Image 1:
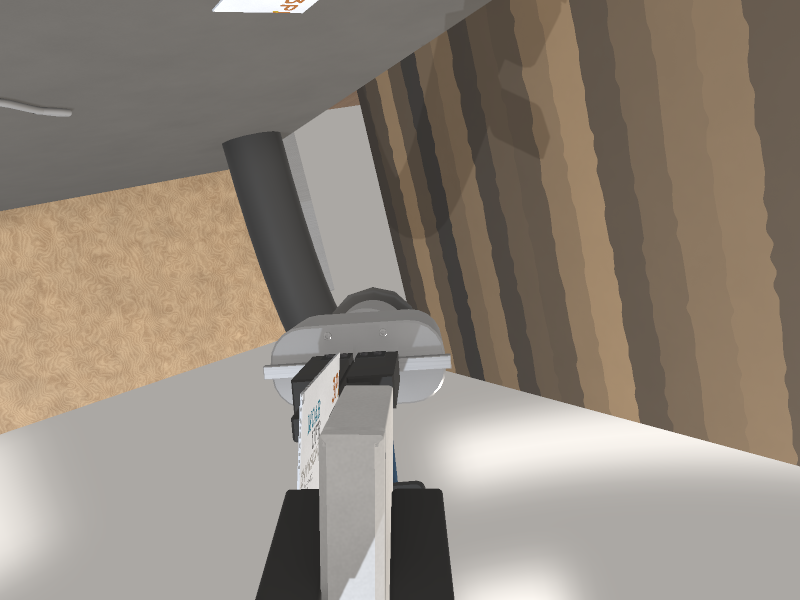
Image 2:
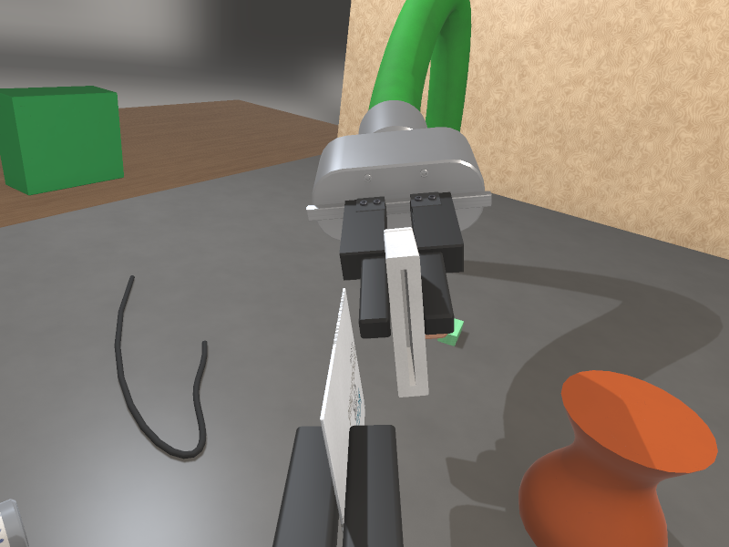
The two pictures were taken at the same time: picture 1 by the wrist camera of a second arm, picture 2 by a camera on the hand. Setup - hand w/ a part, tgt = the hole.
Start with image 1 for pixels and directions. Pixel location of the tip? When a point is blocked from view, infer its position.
(298, 481)

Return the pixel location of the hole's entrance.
(368, 501)

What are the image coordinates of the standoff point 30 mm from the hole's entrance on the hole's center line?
(376, 460)

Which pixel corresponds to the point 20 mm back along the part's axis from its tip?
(310, 459)

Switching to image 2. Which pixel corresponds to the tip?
(354, 349)

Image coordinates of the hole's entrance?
(408, 330)

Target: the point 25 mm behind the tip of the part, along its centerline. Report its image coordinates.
(351, 382)

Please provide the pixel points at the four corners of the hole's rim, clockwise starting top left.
(400, 269), (406, 269), (415, 385), (409, 386)

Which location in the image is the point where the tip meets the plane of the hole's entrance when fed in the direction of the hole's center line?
(355, 335)

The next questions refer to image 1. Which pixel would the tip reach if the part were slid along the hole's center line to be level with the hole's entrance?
(289, 499)

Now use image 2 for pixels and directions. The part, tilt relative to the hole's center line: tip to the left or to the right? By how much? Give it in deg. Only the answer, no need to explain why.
1° right

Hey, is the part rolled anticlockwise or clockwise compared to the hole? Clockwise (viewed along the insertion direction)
Anticlockwise

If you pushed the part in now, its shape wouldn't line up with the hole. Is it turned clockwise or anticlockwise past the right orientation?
It's turned anticlockwise past it.

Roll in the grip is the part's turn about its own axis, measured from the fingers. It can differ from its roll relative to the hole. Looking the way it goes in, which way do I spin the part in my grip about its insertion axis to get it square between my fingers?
Clockwise

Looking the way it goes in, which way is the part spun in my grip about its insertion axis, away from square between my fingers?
Counterclockwise

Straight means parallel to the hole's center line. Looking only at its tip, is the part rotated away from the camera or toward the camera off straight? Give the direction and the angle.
Away from the camera, 3°

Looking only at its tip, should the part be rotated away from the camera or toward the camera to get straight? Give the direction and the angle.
Toward the camera, 3°

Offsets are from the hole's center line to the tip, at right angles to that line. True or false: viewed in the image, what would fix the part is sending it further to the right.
True

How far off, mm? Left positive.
22.7 mm

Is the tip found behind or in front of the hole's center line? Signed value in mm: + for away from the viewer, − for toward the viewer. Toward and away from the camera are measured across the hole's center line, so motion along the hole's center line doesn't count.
1.2

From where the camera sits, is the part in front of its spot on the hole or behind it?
behind

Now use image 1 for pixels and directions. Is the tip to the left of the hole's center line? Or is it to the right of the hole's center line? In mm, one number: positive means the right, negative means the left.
-21.5

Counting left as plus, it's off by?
21.5 mm
